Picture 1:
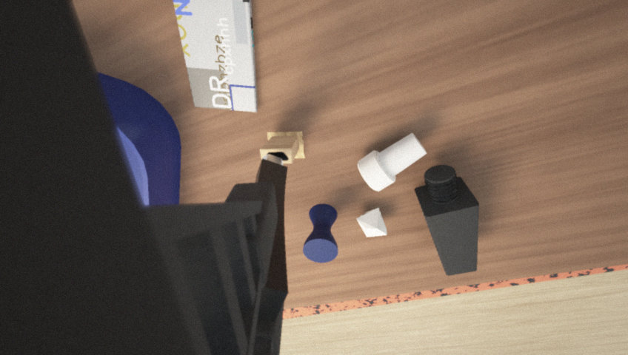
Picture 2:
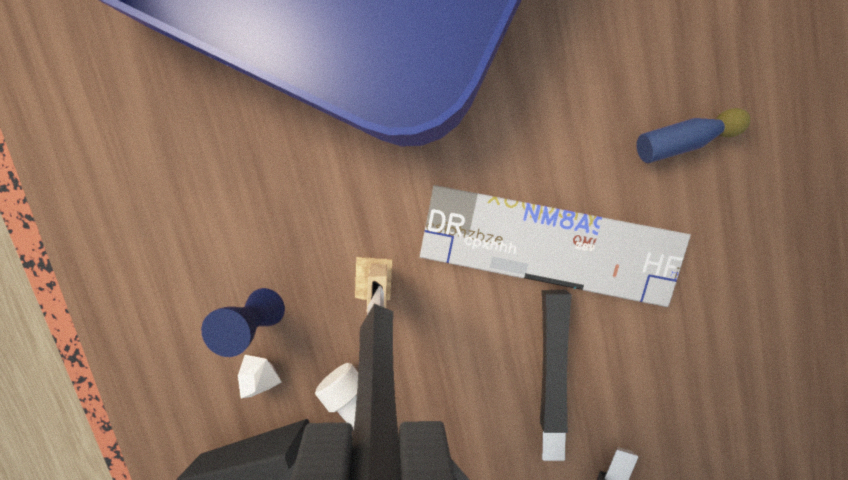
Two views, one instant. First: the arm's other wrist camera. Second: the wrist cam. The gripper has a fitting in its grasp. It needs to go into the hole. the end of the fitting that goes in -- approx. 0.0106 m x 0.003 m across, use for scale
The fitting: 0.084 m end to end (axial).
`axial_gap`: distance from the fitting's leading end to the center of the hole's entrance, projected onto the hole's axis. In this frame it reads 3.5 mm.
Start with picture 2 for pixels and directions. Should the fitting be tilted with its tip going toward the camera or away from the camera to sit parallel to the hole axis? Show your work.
If it were straight, the fitting would be seen about 18° from end-on
It's seen about 29° from end-on
Its rear end leans 29 - 18 = 11° away from the camera, so its tip points toward the camera
Final answer: Away
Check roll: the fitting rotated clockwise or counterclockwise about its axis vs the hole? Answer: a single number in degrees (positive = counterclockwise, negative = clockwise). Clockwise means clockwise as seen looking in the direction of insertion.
-25
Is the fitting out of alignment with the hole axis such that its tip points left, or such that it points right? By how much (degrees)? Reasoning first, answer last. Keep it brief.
Tip at (376, 297)
50 mm back along its center line: (375, 387)
If it were straight, that would be at (373, 357)
The difference has a component of 3.7 px right
At about 3.81 px/mm, that's 3.7 / 3.81 = 1.0 mm
Its rear end leans asin(1.0 / 50) = 1° that way, so its tip points left
Final answer: Left, 1°
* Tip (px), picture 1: (274, 158)
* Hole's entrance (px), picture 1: (276, 156)
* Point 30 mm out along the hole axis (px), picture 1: (258, 181)
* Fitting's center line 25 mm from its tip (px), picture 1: (270, 178)
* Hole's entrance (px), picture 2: (377, 295)
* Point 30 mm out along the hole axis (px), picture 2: (375, 323)
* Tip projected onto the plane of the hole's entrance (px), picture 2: (377, 294)
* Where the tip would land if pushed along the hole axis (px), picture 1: (275, 156)
